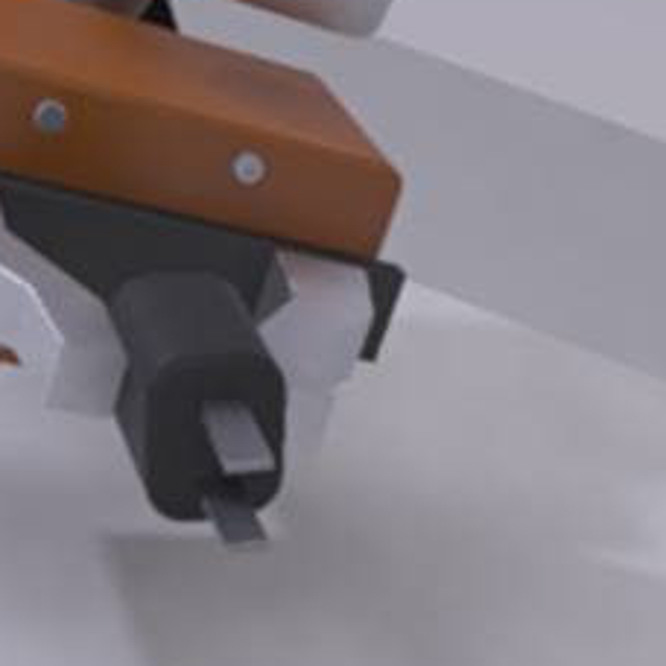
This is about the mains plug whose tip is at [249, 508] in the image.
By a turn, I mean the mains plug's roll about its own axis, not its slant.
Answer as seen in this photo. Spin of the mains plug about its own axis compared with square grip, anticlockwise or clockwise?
Anticlockwise
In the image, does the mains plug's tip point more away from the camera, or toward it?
Toward
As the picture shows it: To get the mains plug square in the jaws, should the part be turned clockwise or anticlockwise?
Clockwise
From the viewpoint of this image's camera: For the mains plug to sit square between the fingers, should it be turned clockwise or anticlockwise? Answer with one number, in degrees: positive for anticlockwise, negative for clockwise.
-16
